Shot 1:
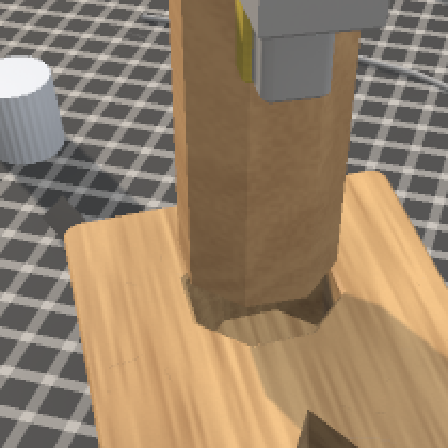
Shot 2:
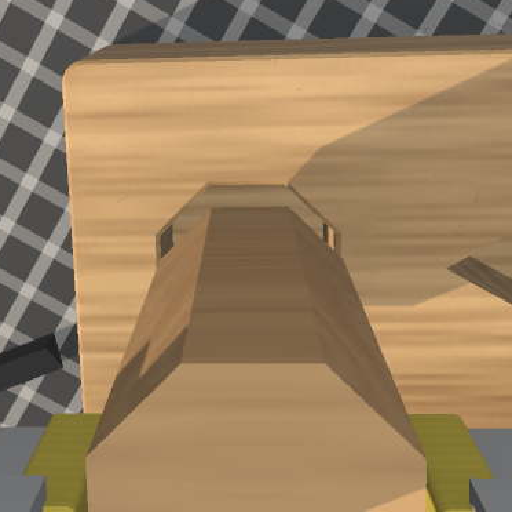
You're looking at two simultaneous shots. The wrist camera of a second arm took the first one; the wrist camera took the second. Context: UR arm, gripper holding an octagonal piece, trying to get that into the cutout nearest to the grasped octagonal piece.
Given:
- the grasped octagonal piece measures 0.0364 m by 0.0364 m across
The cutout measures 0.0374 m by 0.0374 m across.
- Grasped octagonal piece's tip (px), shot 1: (257, 251)
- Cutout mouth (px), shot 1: (262, 285)
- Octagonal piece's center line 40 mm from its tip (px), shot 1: (261, 115)
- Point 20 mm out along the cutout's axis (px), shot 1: (259, 226)
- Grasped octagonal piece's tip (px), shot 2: (251, 296)
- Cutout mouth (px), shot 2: (248, 270)
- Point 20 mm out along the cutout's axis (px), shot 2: (248, 305)
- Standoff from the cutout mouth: 0.0126 m
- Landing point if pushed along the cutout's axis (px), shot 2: (250, 274)
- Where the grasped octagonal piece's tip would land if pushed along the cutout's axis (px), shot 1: (259, 287)
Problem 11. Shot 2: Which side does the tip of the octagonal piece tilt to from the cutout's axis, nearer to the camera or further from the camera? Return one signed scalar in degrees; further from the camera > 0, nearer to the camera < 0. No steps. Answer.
4
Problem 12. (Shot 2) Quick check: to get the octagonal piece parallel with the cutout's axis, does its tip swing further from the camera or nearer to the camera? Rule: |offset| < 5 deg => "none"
none
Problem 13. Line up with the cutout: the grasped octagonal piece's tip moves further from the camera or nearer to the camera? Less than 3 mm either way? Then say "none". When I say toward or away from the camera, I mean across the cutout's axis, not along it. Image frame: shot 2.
none
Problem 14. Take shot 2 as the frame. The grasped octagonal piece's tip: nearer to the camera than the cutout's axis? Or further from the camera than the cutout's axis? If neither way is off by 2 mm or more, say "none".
none
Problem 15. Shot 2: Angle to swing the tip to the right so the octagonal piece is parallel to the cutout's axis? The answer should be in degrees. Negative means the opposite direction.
0
